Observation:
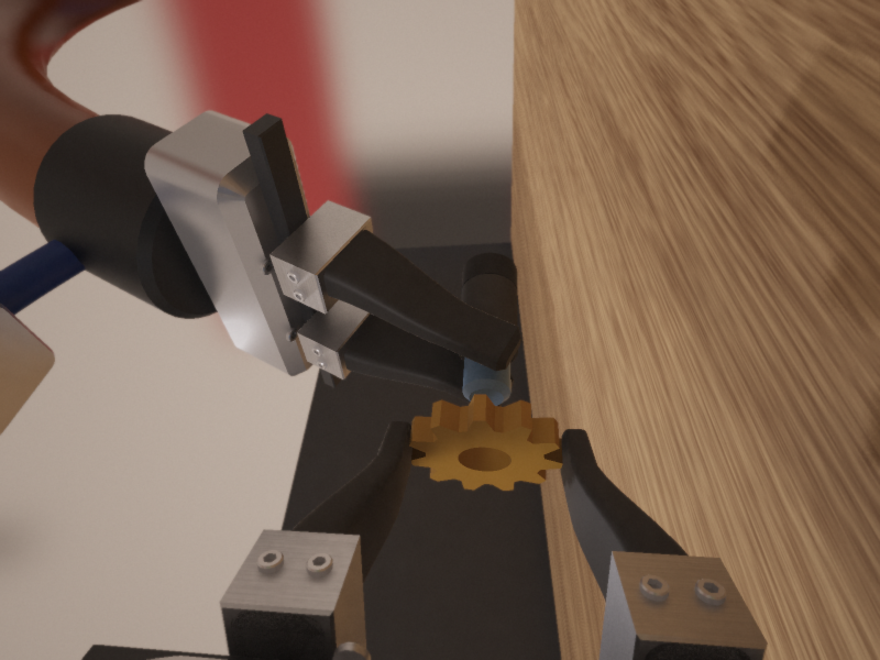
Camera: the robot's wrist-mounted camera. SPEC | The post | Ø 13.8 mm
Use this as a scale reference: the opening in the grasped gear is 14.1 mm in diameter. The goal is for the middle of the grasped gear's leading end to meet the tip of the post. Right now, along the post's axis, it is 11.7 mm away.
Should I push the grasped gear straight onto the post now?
Yes. It's lined up and straight, so guide it straight on.
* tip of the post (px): (486, 398)
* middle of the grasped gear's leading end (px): (485, 435)
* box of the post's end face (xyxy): [469, 388, 503, 407]
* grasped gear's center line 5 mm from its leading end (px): (484, 451)
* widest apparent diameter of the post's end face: 34 px
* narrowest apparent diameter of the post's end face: 18 px
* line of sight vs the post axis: 58°
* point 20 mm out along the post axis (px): (484, 463)
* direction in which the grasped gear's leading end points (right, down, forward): [0.08, -0.77, 0.63]
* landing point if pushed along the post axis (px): (486, 398)
